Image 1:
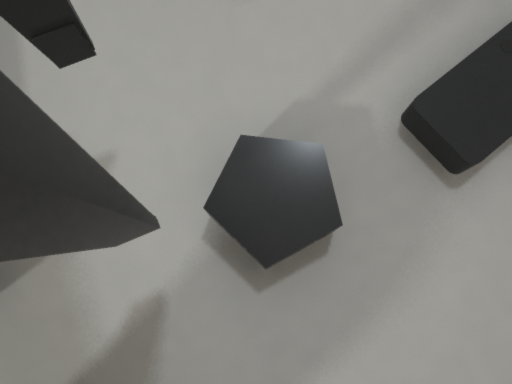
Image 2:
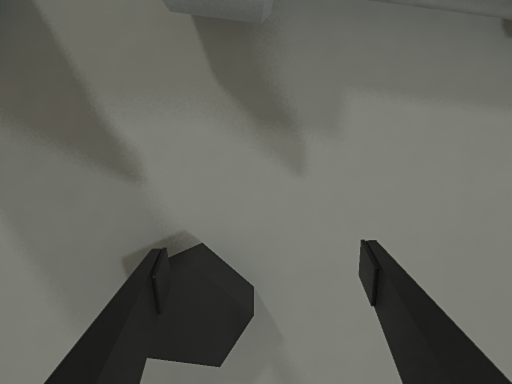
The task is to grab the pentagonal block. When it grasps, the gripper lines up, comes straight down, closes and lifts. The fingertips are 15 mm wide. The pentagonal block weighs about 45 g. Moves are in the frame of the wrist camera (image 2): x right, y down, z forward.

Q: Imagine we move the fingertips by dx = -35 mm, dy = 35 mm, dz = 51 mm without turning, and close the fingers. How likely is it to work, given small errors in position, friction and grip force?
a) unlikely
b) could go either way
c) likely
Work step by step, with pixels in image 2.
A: Open fingertips: (119, 319) and (259, 314)
Their height above the table: 18 mm
Way in: clear.
The fingers overlap it by 4 mm from their tips.
Width at the pads: 56 mm
Once gripped, the pads press on it head-on.
Weight: about 45 g
Center of mass: (192, 307), 1 mm horizontally from the middle of where it's gripped
The pads can hold that.
Answer: c

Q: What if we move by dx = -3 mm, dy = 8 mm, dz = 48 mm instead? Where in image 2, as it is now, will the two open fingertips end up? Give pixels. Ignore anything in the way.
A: (184, 263) and (326, 258)

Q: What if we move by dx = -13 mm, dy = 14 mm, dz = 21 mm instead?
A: (147, 289) and (313, 283)

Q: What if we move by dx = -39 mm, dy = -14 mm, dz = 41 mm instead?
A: (101, 218) and (249, 212)

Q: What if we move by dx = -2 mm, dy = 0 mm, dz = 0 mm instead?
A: (162, 264) and (352, 257)

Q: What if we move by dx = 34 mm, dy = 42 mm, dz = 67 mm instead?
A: (262, 322) and (392, 317)
